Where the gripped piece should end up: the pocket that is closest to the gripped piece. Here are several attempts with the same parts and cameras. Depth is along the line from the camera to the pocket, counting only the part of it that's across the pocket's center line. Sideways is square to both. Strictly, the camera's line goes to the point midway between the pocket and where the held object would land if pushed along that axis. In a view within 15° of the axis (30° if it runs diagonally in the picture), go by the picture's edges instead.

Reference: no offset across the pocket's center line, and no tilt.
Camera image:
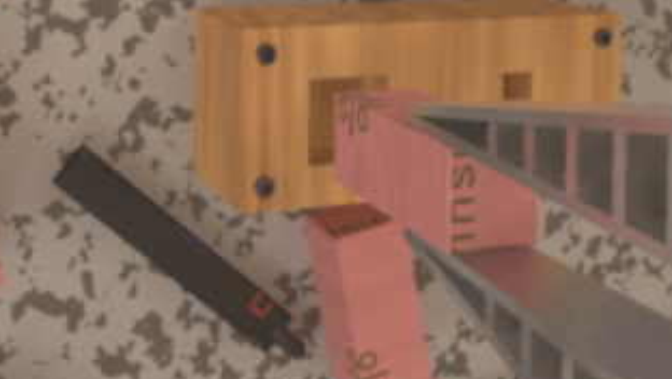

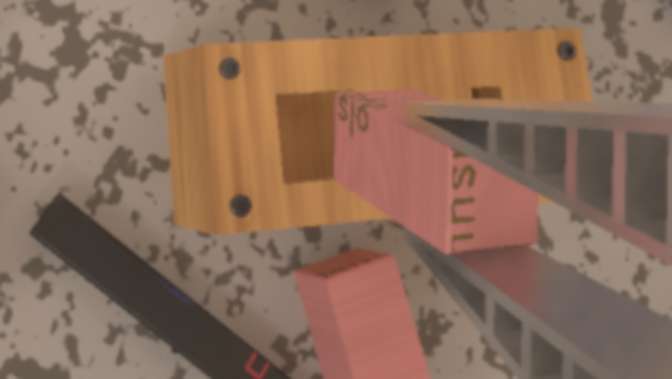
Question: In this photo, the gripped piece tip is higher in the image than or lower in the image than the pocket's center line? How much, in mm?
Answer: 0.3 mm higher

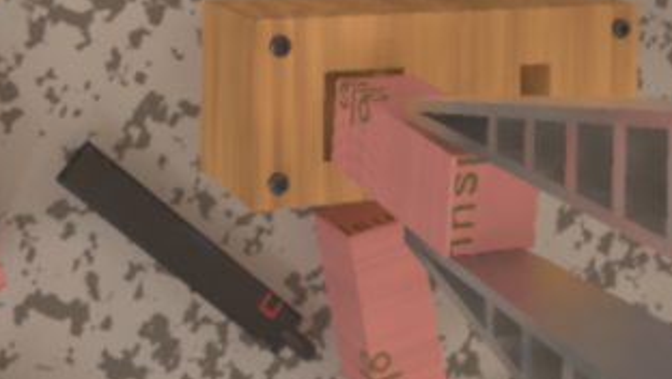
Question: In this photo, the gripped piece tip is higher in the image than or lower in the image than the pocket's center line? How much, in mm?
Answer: 0.0 mm

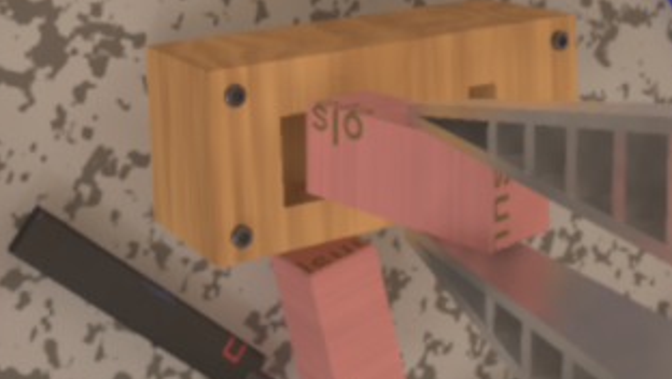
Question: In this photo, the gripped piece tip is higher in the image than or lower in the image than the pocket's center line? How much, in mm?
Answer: 4.1 mm higher
